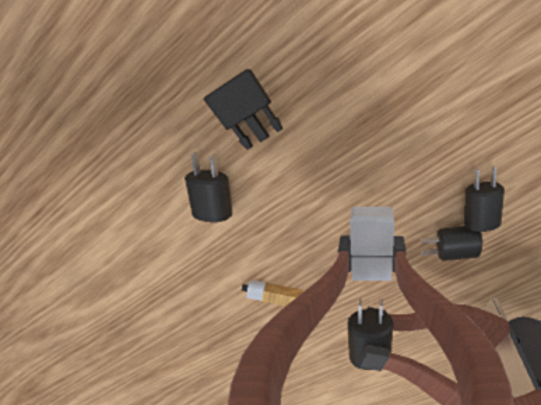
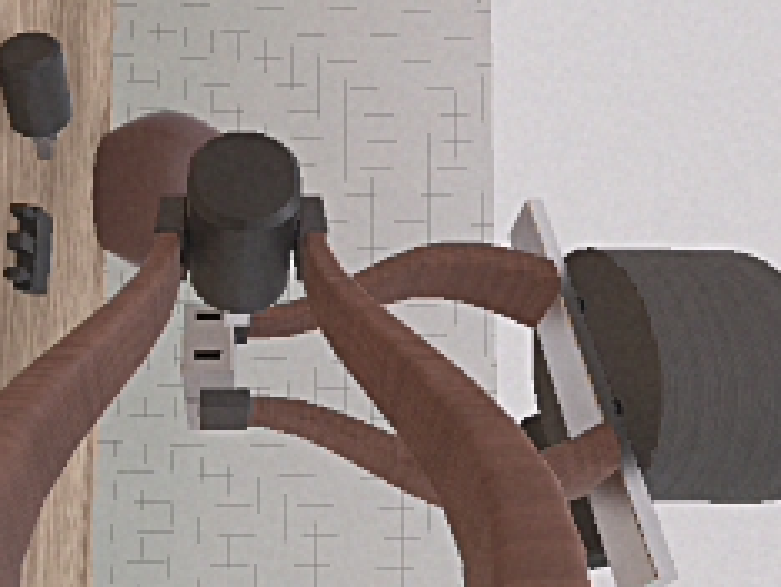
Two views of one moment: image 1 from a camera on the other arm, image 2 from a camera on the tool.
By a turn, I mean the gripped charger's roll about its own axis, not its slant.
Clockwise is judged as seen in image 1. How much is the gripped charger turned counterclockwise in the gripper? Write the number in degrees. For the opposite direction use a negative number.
0
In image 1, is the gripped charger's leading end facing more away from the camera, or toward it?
toward
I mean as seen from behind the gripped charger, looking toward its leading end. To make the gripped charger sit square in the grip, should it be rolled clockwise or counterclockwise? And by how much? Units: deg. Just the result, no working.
0°
